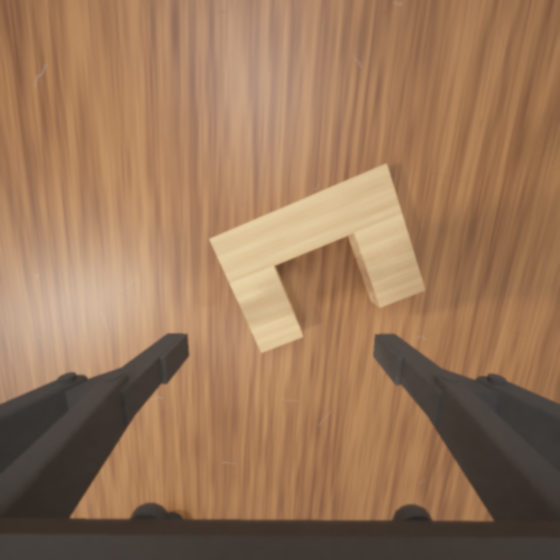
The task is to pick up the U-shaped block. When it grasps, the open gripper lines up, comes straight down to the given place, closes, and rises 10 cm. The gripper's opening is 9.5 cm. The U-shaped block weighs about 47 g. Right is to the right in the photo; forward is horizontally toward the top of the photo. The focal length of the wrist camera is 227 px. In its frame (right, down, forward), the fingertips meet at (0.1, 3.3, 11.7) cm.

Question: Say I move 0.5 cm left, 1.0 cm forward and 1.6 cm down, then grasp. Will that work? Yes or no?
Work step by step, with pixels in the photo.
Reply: Open fingertips: (189, 315) and (353, 315)
Their height above the table: 2.0 cm
Way in: clear.
Between the pads: nothing. They close 0.6 cm short of it.
Answer: No

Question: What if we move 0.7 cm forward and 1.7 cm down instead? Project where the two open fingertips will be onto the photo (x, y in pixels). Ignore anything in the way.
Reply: (199, 320) and (362, 320)

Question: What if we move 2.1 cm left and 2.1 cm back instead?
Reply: (153, 380) and (331, 381)

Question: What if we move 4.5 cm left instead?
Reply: (103, 344) and (286, 344)

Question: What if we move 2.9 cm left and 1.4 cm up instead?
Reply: (113, 358) and (321, 359)
